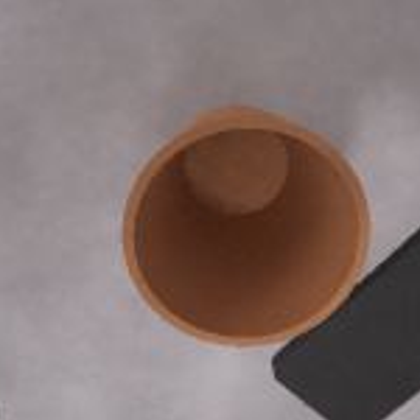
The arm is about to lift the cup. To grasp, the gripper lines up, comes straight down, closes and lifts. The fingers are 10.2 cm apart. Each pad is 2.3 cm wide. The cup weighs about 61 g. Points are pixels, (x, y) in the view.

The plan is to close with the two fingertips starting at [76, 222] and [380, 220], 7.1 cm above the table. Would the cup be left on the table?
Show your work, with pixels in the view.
Way in: clear.
The fingers overlap it by 1.8 cm from their tips.
Width at the pads: 7.4 cm
Once gripped, the pads press on it head-on.
Weight: about 61 g
Center of mass: [240, 192], 0.2 cm horizontally from the middle of where it's gripped
The pads can hold that.
Answer: No
